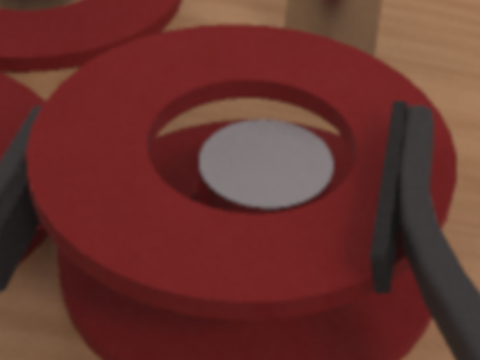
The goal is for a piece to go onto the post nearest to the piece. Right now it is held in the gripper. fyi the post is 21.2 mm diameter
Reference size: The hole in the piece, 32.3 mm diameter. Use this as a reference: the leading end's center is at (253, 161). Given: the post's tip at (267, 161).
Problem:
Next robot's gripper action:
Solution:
It's lined up and straight, so slide it straight on.
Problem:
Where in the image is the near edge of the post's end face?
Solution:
(264, 207)
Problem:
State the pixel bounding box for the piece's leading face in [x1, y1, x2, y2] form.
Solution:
[29, 42, 453, 320]
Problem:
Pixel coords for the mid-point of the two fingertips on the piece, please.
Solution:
(237, 117)
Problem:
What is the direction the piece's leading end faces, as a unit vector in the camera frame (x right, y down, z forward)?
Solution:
[-0.20, 0.74, 0.64]
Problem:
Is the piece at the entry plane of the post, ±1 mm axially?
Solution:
Yes
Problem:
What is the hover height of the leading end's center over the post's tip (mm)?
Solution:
0.3
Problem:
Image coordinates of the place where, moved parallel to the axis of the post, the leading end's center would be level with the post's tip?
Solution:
(253, 162)
